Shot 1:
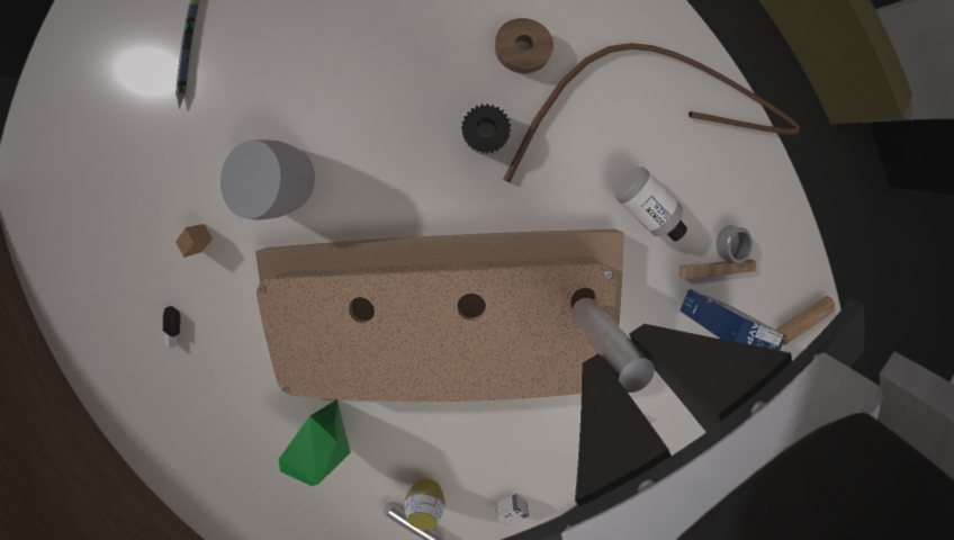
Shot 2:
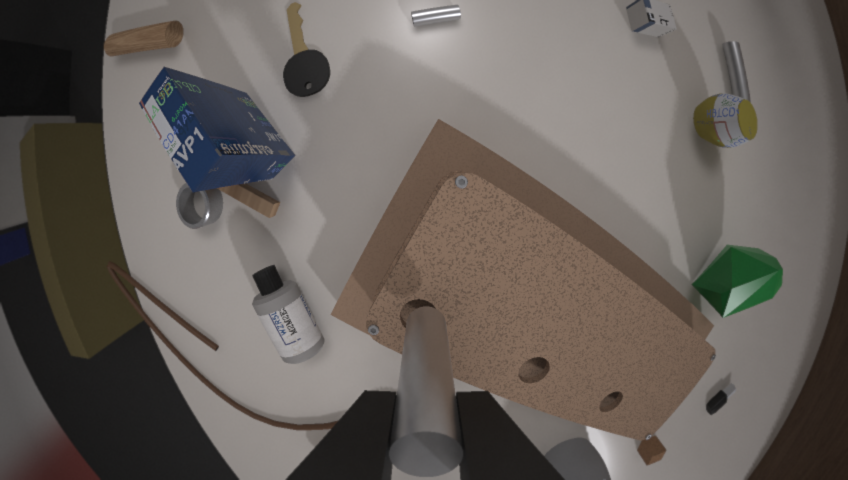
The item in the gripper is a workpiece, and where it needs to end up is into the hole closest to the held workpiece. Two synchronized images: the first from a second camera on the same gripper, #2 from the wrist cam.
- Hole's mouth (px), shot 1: x=584, y=301
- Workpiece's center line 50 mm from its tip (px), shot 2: x=426, y=405
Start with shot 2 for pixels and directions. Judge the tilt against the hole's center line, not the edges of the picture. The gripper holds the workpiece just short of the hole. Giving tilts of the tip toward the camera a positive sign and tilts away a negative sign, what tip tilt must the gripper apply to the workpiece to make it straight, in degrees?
+4°
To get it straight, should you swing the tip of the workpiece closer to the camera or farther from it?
closer
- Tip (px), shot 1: x=585, y=311
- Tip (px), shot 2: x=426, y=324
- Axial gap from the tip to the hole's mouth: 9.5 mm
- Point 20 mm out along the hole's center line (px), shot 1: x=594, y=312
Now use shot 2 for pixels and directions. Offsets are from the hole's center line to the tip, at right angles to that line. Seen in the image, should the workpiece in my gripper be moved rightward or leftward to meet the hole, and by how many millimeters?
Leftward, 3.0 mm
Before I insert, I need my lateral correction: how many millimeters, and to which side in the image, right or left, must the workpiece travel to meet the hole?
3.0 mm, left
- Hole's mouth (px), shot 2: x=418, y=316
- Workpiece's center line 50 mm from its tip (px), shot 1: x=620, y=354
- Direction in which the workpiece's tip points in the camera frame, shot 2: [0.01, -0.17, 0.98]
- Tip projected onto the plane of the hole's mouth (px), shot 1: x=580, y=305
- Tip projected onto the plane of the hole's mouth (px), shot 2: x=426, y=313
